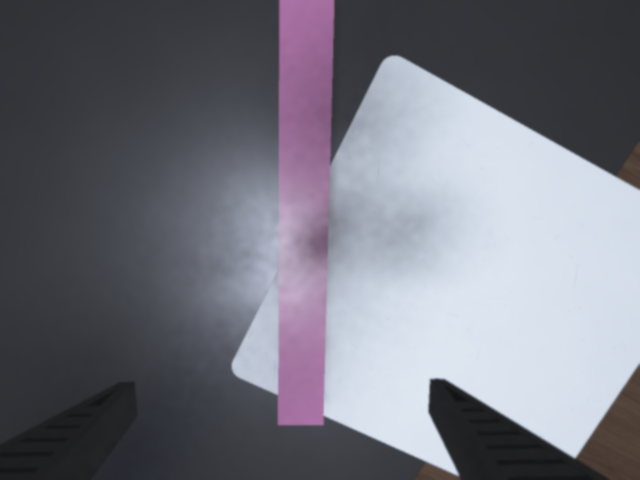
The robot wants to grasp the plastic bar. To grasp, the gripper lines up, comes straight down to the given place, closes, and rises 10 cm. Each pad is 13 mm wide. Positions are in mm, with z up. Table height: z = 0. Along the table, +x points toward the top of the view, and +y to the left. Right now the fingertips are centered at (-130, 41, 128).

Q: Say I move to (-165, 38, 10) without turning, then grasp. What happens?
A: It's held firmly, and lifts cleanly.
